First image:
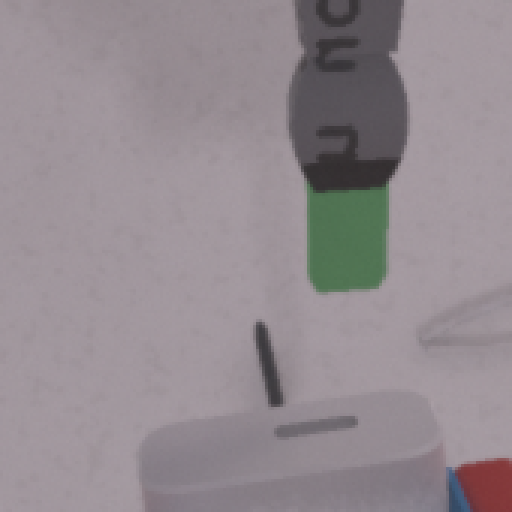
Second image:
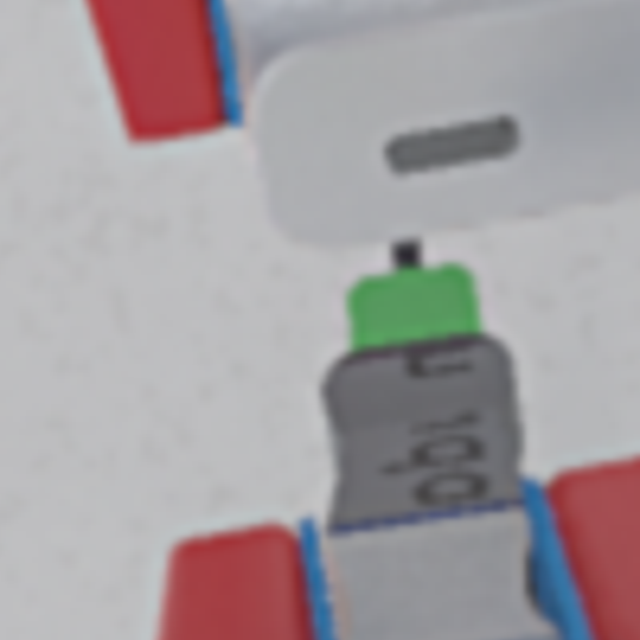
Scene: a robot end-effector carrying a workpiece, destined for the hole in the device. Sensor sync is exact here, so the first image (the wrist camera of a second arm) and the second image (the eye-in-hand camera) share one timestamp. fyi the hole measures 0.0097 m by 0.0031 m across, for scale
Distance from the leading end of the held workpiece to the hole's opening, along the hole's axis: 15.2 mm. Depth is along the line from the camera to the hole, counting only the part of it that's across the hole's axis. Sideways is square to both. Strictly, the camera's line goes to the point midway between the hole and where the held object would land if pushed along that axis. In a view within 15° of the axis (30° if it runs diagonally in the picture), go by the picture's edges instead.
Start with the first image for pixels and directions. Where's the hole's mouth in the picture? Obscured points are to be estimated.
(316, 426)

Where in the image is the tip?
(347, 288)

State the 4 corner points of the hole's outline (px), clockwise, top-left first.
(273, 426), (355, 413), (359, 426), (276, 439)

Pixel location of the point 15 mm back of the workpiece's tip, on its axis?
(347, 156)

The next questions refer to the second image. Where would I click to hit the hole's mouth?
(452, 146)

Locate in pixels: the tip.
(410, 281)

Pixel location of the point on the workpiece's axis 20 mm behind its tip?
(424, 421)

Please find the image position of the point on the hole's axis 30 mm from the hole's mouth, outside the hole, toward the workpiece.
(522, 318)

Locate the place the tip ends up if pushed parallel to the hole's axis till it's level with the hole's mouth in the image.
(382, 195)

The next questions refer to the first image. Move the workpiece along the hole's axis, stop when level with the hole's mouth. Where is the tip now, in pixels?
(359, 407)

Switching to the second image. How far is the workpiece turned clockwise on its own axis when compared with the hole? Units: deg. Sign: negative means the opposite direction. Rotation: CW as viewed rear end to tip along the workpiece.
-1

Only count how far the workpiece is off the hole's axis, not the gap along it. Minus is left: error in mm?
-5.9 mm

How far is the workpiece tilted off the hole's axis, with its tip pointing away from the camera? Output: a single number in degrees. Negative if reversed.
0

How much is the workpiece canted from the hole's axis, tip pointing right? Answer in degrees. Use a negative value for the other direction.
6

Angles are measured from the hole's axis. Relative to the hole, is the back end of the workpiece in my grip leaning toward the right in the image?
No

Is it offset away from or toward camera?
Away

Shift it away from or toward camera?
Toward

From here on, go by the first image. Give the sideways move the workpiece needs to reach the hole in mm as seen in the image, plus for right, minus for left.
-5.3 mm

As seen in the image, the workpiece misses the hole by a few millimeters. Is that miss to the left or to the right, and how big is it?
To the right, 5.3 mm
